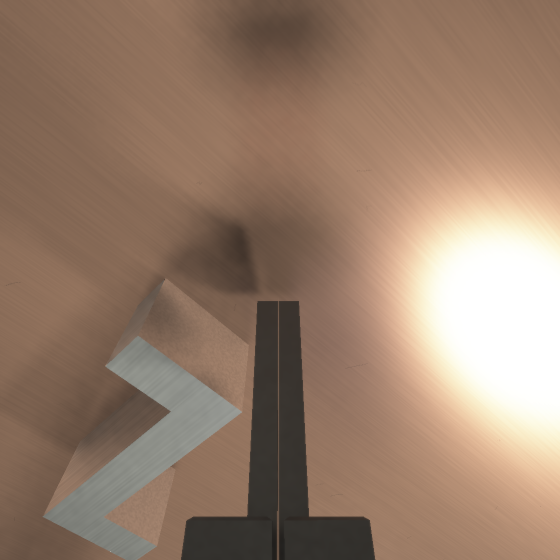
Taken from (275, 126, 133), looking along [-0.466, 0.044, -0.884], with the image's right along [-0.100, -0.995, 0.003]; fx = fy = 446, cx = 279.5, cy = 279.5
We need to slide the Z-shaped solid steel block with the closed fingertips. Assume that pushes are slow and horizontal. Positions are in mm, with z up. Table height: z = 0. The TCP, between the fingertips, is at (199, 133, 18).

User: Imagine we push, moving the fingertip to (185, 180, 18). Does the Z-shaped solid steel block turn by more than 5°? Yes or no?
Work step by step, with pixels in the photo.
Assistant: The push goes from (278, 323) to (139, 372).
In the photo, it goes mostly left.
The center of mass is at (147, 429).
The push's line passes above the center of mass.
Pushing left, above the center of mass, turns it counterclockwise.
Answer: Yes

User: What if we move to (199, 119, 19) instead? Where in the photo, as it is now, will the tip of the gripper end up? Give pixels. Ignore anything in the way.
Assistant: (327, 321)

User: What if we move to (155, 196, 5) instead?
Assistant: (127, 413)

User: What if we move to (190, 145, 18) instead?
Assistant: (243, 351)

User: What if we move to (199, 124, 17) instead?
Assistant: (309, 320)
